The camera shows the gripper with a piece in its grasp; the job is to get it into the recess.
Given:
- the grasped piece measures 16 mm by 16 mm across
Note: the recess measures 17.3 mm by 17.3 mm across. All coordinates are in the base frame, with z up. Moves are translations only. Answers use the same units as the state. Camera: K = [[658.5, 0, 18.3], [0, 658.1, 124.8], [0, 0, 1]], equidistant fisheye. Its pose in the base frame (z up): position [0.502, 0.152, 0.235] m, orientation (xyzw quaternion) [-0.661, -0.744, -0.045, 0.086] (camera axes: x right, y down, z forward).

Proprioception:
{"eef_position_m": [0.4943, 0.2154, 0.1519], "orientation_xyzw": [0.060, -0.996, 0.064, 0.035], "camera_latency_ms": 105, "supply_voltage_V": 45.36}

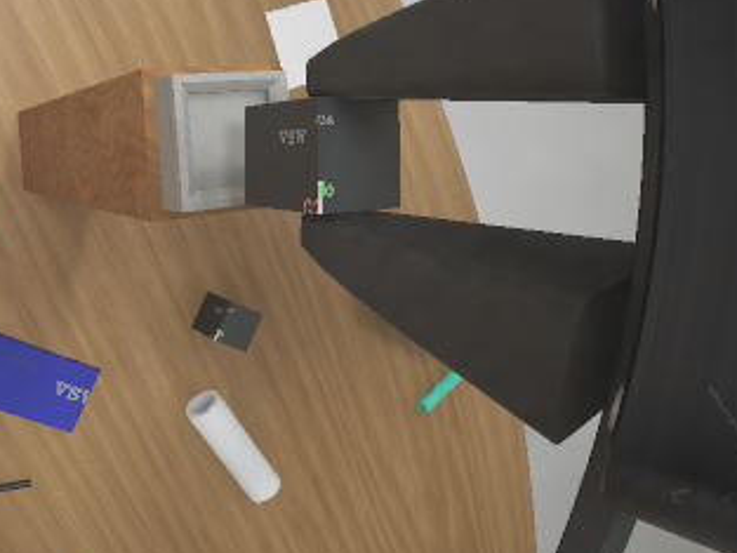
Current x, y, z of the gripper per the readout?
[0.4943, 0.2154, 0.1519]
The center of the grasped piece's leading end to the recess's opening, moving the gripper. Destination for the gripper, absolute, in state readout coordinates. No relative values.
[0.4916, 0.2114, 0.1418]
